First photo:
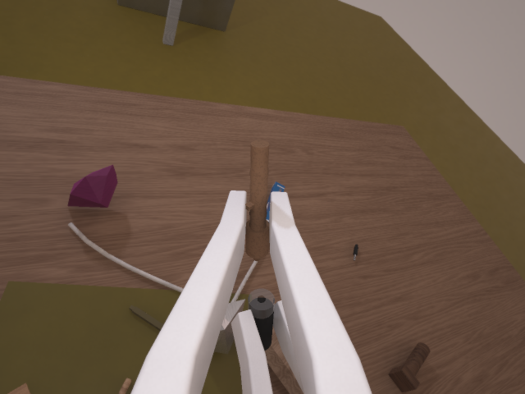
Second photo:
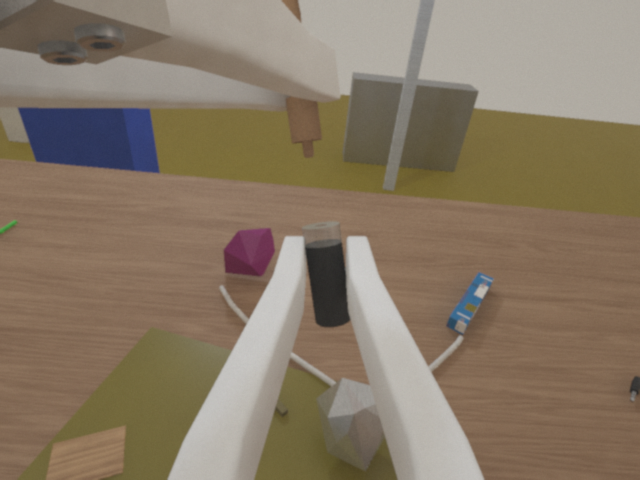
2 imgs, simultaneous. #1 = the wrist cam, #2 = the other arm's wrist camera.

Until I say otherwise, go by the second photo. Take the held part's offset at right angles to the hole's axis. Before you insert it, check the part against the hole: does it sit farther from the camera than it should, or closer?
Farther
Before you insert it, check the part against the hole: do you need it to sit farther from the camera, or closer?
Closer
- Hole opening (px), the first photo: (261, 299)
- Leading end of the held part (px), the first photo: (256, 259)
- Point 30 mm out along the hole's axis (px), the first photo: (263, 261)
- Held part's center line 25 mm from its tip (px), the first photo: (257, 223)
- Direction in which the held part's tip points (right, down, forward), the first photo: [-0.04, 0.84, 0.54]
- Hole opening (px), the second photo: (320, 225)
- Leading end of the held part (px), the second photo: (309, 157)
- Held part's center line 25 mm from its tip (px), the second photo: (300, 93)
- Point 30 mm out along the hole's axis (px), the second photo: (310, 150)
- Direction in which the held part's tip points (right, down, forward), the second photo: [0.13, 0.97, 0.18]
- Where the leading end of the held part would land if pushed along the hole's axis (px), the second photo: (318, 223)
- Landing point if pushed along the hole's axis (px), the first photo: (255, 292)
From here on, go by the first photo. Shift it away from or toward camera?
Toward
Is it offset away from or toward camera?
Away
